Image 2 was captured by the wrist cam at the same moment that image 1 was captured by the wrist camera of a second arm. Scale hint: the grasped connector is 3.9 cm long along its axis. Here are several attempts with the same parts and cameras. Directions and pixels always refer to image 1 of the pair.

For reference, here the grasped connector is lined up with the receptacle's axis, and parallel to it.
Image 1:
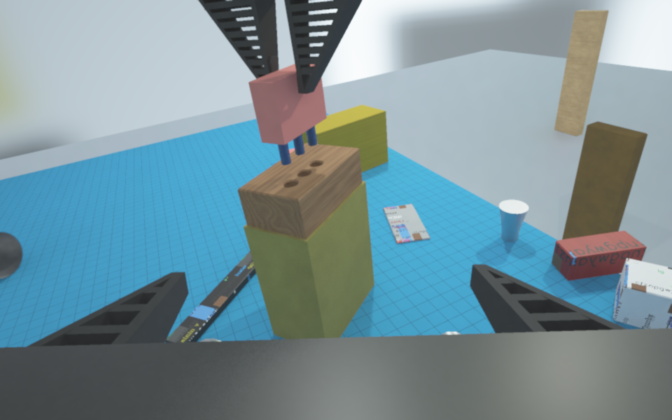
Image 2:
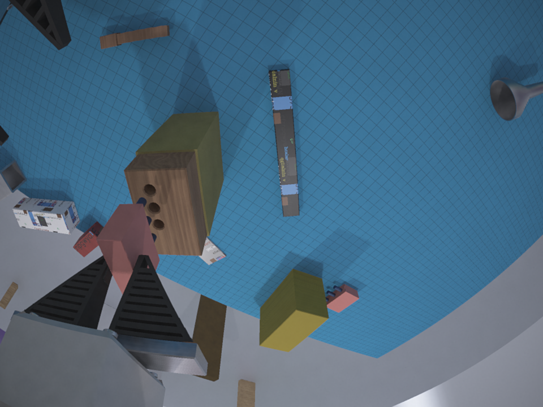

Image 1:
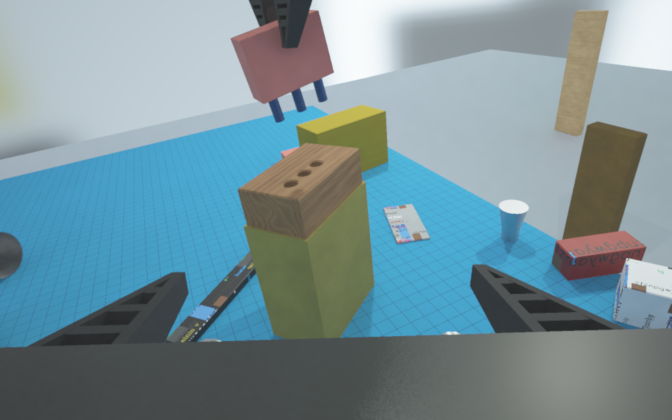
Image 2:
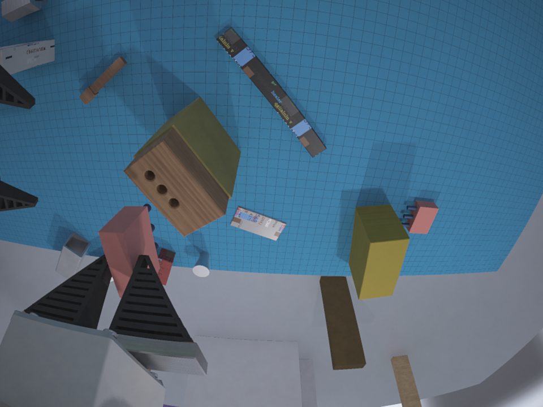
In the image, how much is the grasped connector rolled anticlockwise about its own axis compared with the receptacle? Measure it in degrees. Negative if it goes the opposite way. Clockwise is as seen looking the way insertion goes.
-31.7
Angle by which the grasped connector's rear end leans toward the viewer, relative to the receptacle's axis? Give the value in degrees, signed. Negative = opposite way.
5.0
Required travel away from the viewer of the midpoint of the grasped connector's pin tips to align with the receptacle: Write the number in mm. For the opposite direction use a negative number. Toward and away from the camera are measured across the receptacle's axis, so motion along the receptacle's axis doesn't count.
-4.2
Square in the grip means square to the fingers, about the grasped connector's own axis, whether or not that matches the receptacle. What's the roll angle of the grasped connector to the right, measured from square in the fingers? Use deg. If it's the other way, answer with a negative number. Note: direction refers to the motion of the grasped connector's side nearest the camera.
-0.1
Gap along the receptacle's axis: 30.8 mm

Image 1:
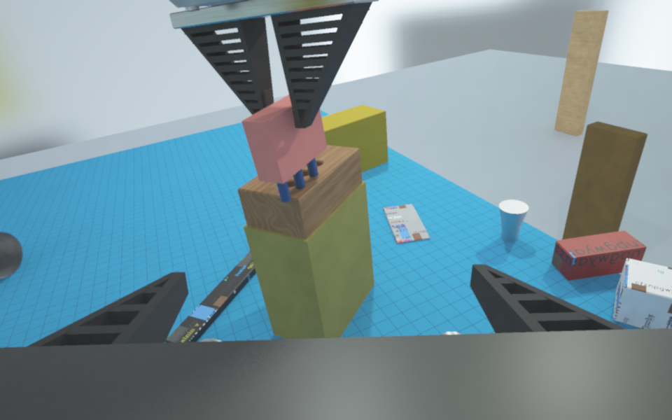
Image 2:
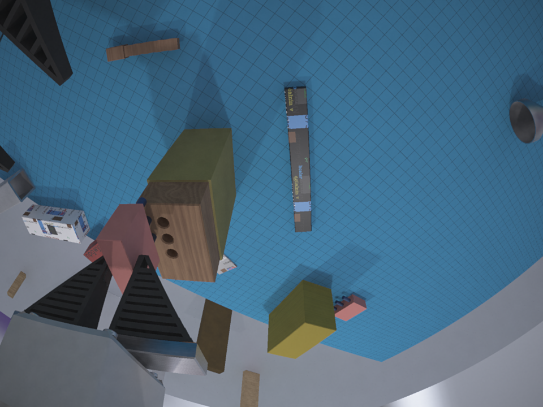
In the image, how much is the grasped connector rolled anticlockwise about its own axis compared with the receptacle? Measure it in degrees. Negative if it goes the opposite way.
0.0
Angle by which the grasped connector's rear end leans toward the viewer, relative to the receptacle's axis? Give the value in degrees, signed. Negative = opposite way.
0.4
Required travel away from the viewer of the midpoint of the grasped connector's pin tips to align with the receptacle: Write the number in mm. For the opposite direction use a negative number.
16.6
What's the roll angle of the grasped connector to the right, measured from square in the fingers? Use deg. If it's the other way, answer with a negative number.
0.0
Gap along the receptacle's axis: 0.7 mm
